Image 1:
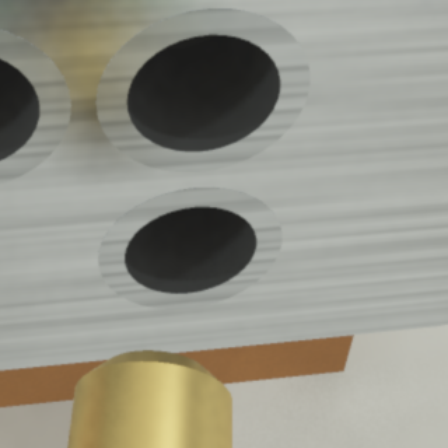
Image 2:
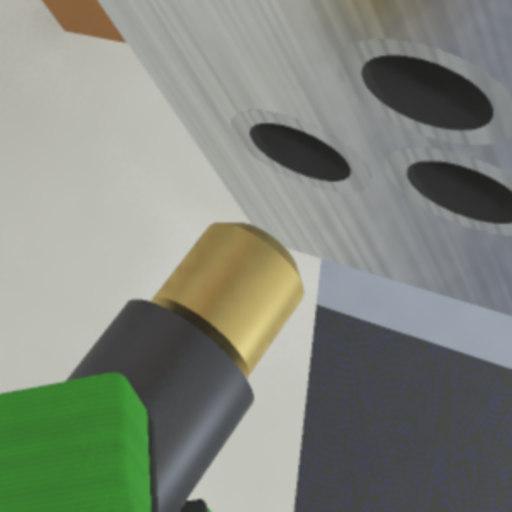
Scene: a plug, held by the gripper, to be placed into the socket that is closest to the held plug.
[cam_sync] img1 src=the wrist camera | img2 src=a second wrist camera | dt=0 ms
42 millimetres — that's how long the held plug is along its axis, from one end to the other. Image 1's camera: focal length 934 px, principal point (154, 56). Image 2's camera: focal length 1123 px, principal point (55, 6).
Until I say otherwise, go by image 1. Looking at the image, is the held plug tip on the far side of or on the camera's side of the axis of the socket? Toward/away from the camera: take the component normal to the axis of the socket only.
camera's side
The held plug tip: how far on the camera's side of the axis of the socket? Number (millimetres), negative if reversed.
4.4
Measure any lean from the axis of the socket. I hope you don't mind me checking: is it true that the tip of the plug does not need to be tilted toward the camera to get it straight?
Yes
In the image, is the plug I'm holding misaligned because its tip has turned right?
Yes
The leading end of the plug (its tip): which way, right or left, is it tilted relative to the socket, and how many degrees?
Right, 12°
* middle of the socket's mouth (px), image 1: (190, 251)
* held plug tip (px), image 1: (154, 376)
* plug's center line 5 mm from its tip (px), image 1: (150, 440)
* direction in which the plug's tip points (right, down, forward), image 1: [0.07, -0.71, 0.70]
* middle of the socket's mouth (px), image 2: (299, 152)
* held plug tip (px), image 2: (263, 250)
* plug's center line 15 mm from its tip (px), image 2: (182, 360)
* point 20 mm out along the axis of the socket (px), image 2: (230, 306)
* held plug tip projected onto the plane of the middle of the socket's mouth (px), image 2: (314, 134)
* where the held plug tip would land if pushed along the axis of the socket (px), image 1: (133, 231)
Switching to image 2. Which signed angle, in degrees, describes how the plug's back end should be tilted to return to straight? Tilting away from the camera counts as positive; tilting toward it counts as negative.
+7°
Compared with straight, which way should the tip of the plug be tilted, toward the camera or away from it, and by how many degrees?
Toward the camera, 7°
